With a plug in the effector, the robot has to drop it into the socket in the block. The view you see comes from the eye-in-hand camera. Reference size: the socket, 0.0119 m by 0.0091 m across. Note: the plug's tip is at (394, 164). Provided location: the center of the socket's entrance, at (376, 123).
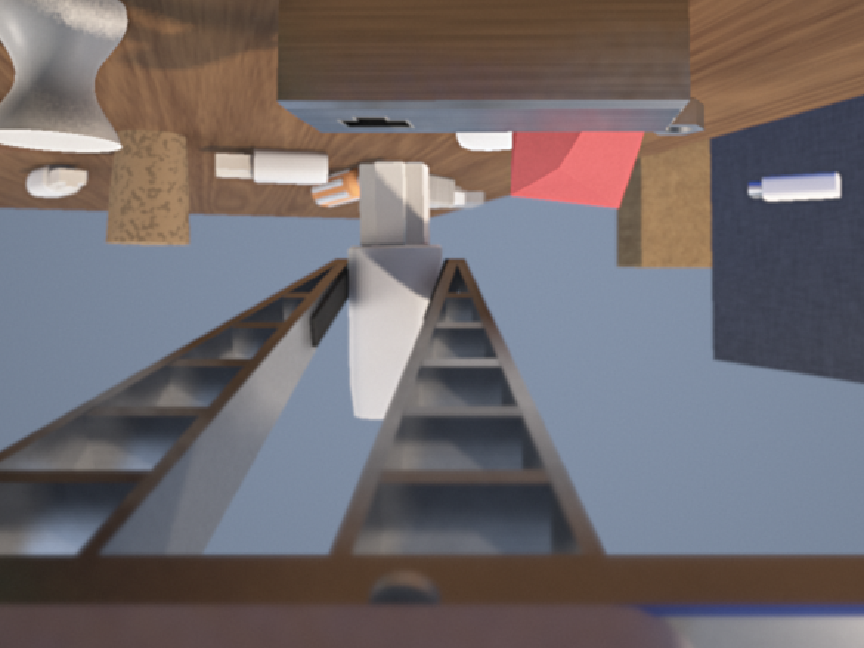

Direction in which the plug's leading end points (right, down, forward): [-0.02, -1.00, 0.03]
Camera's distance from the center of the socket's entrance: 14.4 cm
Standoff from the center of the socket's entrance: 7.6 mm
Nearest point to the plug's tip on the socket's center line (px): (376, 164)
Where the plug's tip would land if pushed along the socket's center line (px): (395, 124)

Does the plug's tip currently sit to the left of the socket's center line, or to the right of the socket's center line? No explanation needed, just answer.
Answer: Right

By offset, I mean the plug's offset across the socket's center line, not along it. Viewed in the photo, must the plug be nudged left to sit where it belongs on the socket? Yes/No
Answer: Yes

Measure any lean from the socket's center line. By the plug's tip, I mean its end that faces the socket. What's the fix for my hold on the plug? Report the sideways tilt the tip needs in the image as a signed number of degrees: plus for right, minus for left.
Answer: 2°

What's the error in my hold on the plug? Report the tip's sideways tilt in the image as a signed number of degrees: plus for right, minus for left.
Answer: -2°

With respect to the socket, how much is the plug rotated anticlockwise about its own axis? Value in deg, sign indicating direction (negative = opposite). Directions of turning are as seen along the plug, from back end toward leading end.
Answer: -1
